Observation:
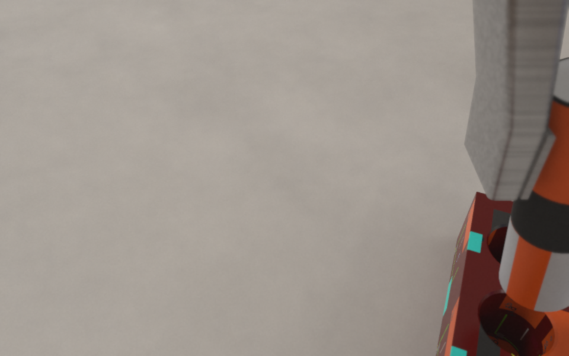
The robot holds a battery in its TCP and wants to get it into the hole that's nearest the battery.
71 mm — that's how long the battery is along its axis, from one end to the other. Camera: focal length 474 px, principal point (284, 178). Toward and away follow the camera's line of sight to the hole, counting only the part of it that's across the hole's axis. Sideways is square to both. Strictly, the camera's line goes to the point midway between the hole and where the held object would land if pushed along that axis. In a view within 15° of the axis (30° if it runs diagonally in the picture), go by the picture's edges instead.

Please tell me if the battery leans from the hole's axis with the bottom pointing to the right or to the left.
right
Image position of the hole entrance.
(517, 322)
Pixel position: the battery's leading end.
(537, 281)
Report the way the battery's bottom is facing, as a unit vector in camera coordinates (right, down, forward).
[0.19, 0.72, 0.67]
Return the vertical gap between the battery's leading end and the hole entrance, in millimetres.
22.7 mm
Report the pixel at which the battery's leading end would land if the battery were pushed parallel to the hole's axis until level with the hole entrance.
(511, 320)
